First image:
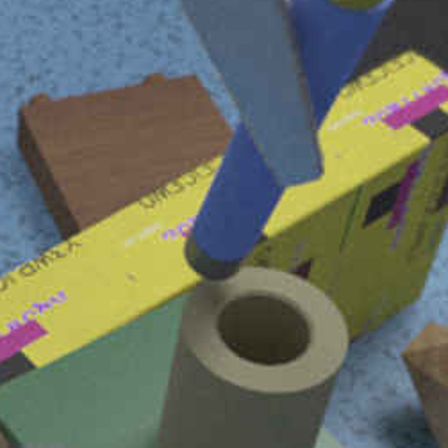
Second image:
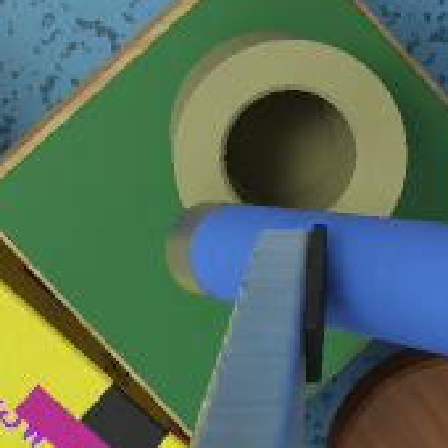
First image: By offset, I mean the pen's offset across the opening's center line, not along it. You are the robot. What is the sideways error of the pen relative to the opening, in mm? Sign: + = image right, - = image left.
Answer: -11 mm
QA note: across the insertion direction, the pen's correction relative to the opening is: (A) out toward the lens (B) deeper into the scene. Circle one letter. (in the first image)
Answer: A
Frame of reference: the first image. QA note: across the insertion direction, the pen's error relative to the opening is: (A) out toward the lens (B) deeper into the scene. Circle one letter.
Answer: B
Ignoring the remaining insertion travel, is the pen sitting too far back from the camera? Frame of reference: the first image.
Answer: Yes.
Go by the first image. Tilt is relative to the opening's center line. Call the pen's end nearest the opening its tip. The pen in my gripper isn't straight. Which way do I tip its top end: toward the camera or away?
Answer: Away from the camera.
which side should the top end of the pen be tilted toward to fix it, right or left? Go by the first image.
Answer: left
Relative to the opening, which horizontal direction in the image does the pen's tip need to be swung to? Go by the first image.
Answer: Right
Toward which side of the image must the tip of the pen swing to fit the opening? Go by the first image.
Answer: Right
